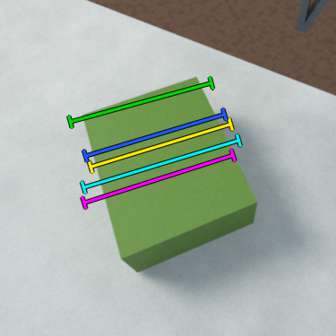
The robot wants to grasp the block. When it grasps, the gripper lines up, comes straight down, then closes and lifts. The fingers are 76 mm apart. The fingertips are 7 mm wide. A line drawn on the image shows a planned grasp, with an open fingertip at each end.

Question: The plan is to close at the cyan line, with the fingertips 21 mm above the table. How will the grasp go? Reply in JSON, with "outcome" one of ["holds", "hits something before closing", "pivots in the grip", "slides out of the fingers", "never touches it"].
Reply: {"outcome": "holds"}
